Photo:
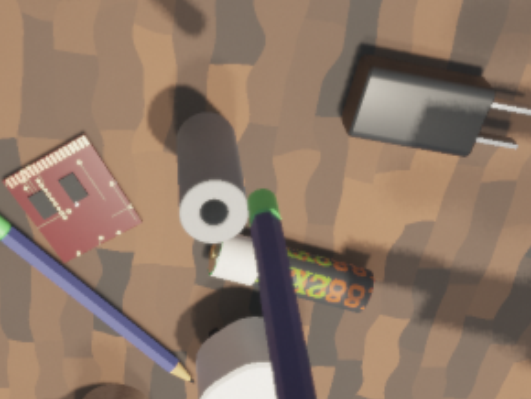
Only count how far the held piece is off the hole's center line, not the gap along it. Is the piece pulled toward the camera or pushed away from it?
pulled

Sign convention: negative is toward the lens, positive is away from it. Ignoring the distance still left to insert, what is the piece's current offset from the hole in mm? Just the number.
-20.4

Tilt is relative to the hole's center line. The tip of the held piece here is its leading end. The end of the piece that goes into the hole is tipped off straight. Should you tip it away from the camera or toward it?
away

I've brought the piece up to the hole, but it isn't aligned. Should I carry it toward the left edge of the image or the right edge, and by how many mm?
The left edge, 14.2 mm

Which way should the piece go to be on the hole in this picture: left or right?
left

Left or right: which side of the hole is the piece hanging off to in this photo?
right
